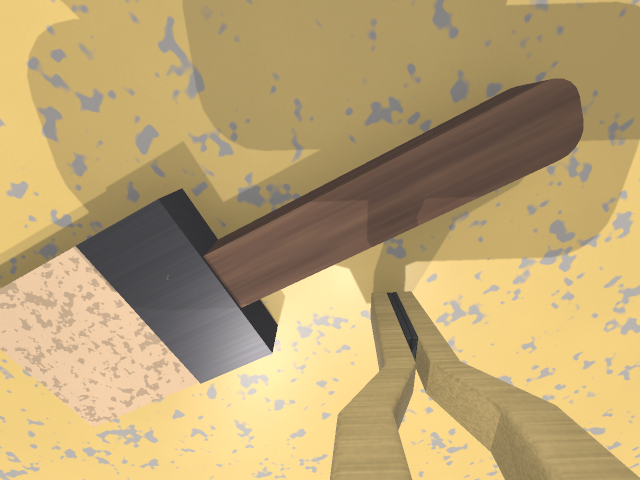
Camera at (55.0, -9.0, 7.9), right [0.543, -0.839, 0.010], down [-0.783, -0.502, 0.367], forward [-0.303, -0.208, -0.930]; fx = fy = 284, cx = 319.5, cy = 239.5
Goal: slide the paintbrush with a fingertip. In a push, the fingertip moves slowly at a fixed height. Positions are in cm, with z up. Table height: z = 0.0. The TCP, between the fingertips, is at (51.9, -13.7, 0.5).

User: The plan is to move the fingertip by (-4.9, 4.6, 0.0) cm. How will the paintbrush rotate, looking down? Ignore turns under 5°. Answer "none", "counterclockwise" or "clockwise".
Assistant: clockwise

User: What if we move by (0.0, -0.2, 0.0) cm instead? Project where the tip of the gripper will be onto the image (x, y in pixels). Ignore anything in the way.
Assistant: (395, 308)
